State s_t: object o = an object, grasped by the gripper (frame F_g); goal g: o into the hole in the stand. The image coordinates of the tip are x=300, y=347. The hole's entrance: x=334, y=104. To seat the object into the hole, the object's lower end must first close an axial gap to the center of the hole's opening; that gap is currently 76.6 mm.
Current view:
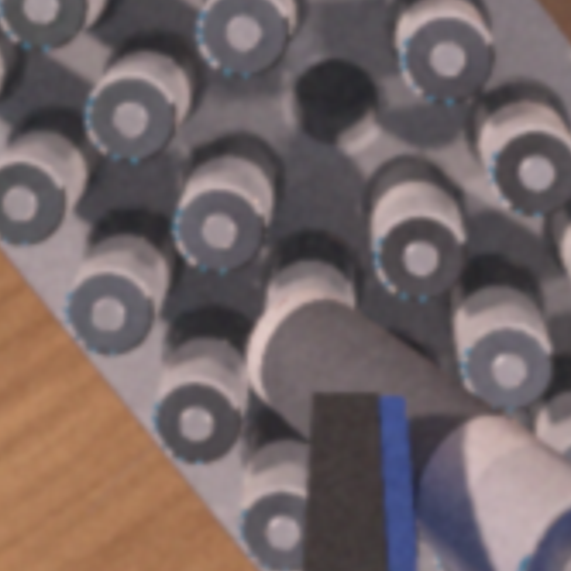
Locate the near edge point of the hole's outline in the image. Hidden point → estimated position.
x=338, y=60

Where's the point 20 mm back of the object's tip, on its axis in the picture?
x=393, y=421

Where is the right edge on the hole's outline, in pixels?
x=379, y=107

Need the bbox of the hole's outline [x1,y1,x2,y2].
[290, 60, 379, 147]

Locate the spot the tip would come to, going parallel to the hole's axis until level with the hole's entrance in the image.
x=317, y=162

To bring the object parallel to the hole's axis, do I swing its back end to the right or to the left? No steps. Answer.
left

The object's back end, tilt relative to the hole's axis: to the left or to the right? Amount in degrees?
31° right

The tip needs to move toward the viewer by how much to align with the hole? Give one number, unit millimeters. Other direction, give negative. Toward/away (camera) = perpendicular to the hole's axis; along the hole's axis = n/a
+10.3

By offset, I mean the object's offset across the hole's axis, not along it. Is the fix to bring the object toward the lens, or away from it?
Toward the lens, 10.3 mm.

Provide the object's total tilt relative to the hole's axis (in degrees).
31
